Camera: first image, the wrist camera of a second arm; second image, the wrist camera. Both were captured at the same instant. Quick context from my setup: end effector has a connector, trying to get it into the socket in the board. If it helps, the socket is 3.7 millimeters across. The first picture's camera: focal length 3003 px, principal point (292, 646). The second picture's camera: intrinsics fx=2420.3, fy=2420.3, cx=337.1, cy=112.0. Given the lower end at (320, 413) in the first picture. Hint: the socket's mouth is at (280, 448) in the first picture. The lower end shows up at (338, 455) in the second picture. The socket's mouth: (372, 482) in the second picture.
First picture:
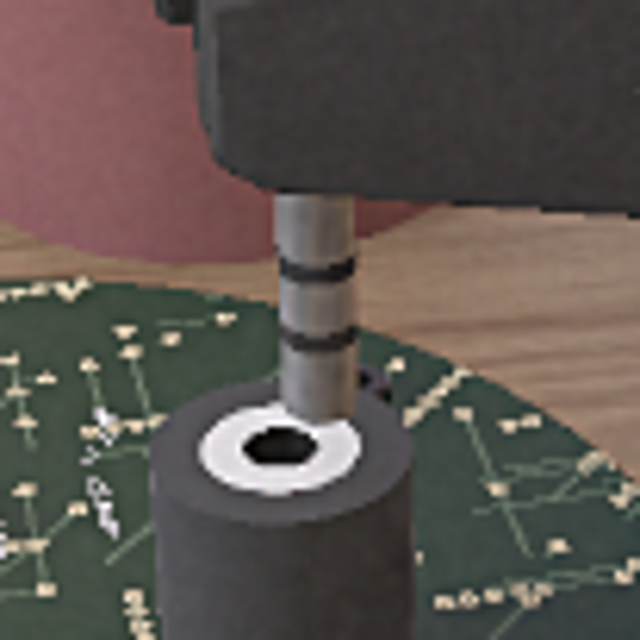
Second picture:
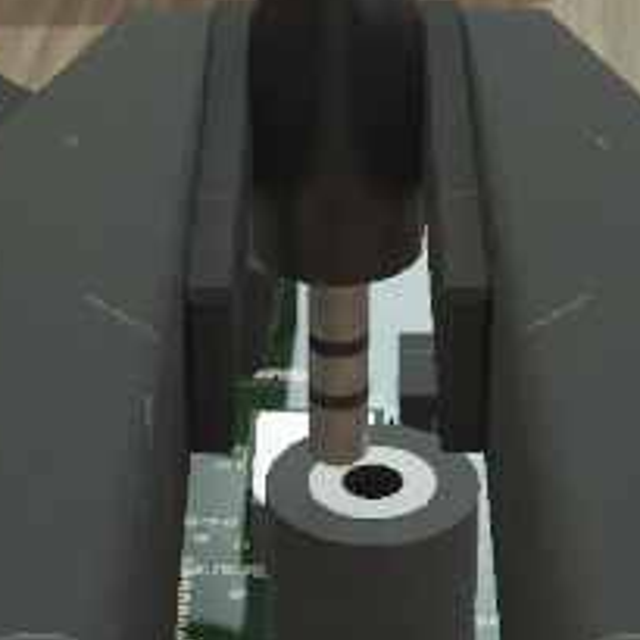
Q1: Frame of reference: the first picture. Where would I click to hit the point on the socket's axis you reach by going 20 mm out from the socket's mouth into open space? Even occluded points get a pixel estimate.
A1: (263, 59)
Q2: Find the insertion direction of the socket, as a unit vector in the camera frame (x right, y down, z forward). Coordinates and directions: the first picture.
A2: [0.04, 0.80, 0.59]
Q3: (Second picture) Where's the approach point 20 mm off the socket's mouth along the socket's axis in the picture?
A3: (374, 179)
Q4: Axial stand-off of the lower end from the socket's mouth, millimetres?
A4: 2.9 mm
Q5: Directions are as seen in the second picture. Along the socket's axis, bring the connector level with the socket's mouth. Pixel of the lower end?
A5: (338, 497)
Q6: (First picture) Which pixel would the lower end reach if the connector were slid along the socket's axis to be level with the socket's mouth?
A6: (322, 465)
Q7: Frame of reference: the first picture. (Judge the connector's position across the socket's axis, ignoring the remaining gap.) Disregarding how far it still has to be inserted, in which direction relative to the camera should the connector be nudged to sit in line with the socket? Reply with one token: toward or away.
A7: away
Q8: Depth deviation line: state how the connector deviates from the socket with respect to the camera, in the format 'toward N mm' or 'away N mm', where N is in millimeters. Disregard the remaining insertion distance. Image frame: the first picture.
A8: toward 1.7 mm
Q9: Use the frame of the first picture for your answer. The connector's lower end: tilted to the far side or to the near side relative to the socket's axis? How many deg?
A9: 0 deg
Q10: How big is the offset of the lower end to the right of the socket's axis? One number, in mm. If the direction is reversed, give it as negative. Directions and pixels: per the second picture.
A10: -2.0
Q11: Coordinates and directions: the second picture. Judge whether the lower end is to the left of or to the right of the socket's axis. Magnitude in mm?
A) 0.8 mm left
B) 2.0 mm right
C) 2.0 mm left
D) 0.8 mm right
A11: C
